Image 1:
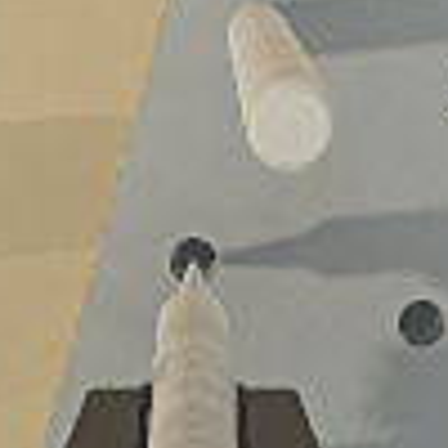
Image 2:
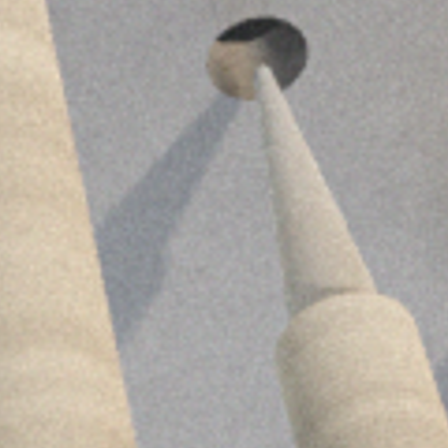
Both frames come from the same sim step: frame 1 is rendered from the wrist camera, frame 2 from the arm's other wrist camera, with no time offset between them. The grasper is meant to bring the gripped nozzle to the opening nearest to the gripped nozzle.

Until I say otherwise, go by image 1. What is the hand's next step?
It's lined up and straight, so push it straight in.
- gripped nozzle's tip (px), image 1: (193, 265)
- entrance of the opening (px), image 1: (193, 262)
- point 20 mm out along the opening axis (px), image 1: (193, 307)
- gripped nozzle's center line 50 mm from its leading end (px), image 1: (192, 403)
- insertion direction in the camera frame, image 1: [-0.02, -0.03, 1.00]
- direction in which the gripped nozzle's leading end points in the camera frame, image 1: [-0.02, -0.02, 1.00]
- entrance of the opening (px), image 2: (257, 58)
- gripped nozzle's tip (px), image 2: (261, 73)
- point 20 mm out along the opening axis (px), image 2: (319, 264)
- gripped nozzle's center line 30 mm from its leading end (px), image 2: (362, 403)
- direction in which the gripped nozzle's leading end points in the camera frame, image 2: [-0.26, -0.50, 0.82]
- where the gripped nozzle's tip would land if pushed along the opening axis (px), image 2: (257, 58)
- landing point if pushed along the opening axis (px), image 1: (193, 262)
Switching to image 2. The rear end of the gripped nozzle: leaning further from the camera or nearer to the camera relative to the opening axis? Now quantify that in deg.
0°
